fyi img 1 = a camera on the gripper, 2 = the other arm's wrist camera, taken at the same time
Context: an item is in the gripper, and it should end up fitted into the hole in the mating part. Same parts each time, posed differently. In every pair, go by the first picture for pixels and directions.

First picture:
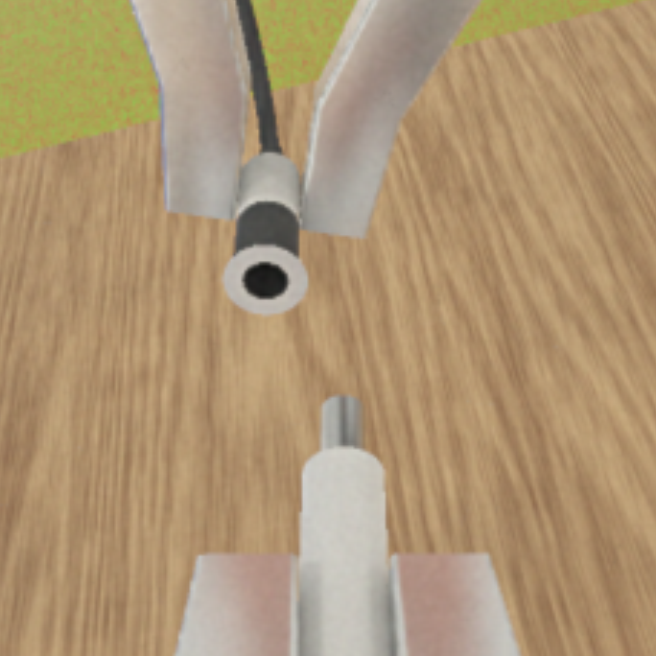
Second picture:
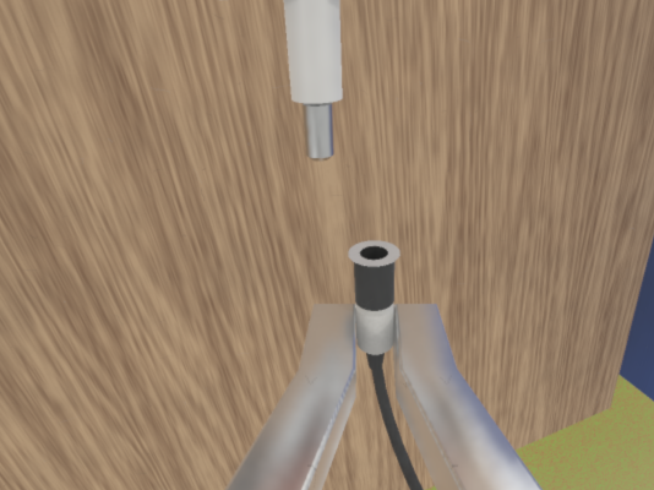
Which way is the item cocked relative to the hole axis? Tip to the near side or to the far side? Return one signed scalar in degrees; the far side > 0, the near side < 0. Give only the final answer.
-0.8
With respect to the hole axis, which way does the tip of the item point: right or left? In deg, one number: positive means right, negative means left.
1.2
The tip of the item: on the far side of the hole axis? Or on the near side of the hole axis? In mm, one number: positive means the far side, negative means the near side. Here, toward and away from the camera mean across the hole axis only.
3.4
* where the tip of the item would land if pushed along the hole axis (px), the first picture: [339, 302]

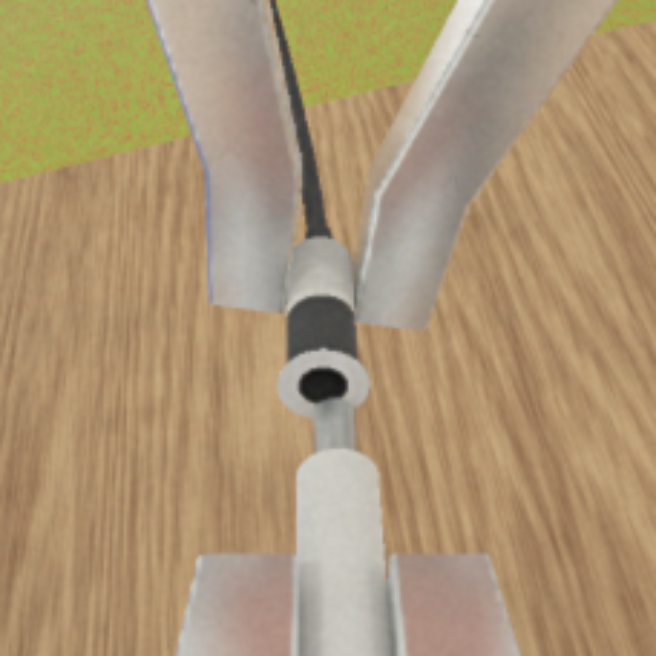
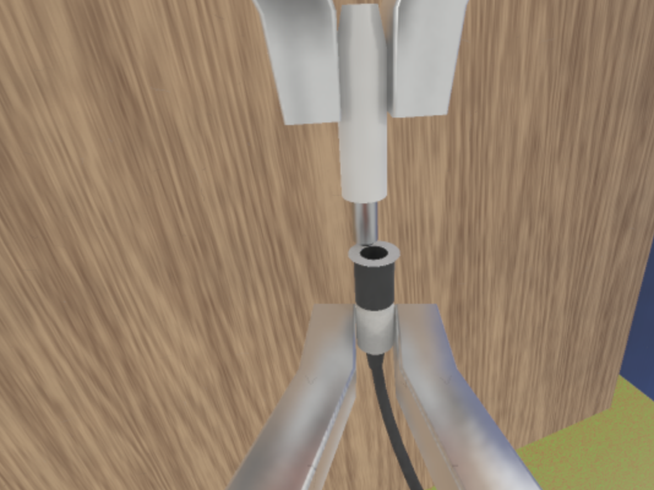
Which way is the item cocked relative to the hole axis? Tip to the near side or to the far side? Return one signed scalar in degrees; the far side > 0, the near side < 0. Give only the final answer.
0.0
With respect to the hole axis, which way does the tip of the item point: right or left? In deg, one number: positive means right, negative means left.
0.0
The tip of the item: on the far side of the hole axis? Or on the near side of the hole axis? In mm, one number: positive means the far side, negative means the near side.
2.8
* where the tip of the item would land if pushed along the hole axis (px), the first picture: [334, 403]

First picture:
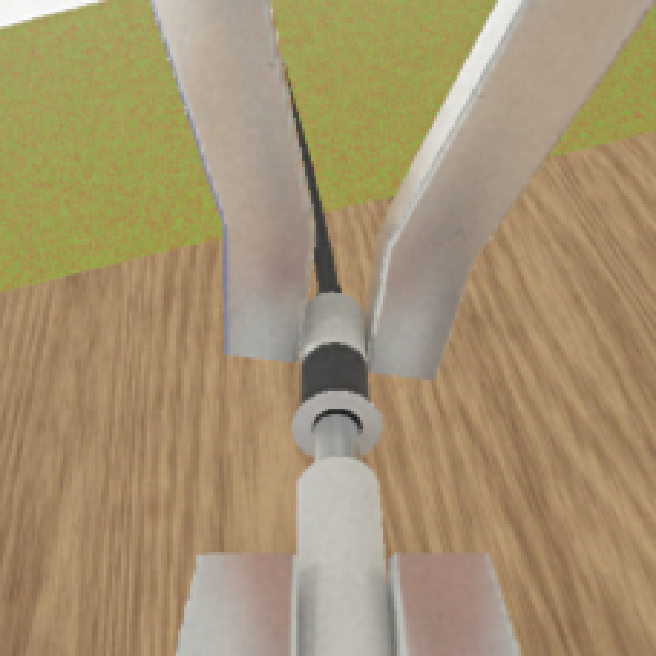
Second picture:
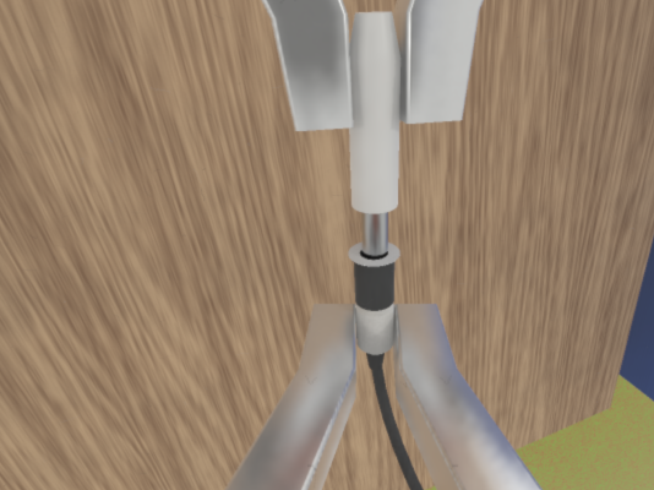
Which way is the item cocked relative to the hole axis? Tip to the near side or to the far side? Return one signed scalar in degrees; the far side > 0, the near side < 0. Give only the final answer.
-0.2
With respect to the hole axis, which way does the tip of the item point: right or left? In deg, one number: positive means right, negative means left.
0.3
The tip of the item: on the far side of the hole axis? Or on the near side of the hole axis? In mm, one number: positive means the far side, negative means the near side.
0.0
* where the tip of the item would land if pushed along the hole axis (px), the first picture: [335, 427]
